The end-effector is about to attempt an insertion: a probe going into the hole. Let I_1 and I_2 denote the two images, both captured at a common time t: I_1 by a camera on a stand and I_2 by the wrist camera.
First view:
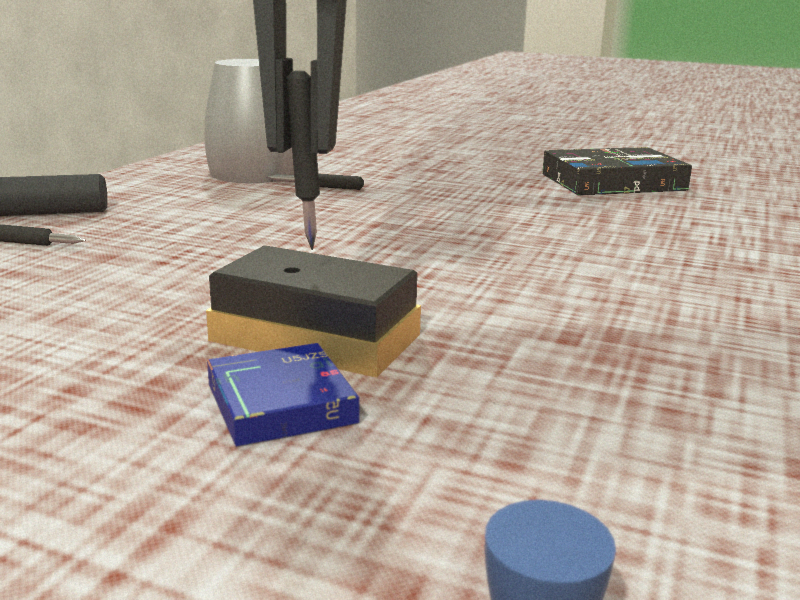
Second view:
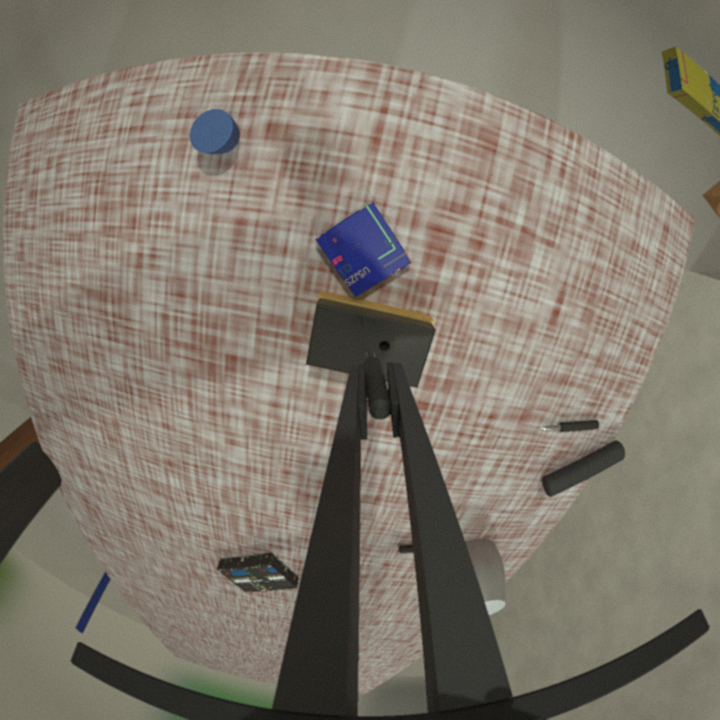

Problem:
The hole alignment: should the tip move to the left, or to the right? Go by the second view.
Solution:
right
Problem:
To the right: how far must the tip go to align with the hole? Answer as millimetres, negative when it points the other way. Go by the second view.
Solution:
+7.9
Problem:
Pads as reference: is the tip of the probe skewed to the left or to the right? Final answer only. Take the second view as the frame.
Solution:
left
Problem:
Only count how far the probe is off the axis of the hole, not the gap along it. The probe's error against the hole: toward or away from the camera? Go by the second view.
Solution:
Toward
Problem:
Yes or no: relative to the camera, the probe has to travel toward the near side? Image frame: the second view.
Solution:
No
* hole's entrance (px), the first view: (291, 270)
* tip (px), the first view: (312, 249)
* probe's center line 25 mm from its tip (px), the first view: (306, 179)
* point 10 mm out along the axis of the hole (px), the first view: (291, 243)
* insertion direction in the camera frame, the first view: [-0.02, 0.93, 0.37]
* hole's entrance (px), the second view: (384, 345)
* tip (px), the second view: (369, 349)
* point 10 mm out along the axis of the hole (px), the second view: (385, 352)
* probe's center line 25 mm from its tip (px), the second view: (373, 369)
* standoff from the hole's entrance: 8.9 mm
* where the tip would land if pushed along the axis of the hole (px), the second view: (369, 343)
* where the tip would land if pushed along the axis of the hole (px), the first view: (312, 273)
